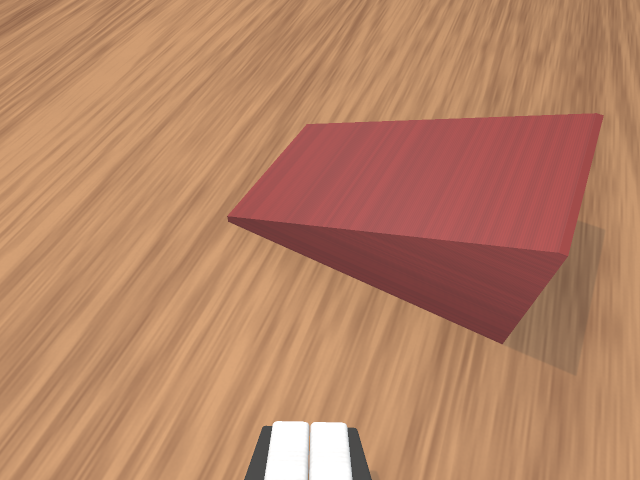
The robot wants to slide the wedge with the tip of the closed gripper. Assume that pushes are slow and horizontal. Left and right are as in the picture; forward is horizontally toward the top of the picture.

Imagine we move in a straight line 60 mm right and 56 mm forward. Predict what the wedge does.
It slides, and turns counterclockwise by about 30° (seen from above).

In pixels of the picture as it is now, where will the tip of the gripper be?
(511, 257)

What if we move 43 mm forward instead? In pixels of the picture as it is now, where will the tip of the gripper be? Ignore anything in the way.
(311, 292)

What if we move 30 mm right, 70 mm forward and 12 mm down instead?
(400, 245)

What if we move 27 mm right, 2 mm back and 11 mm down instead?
(418, 476)
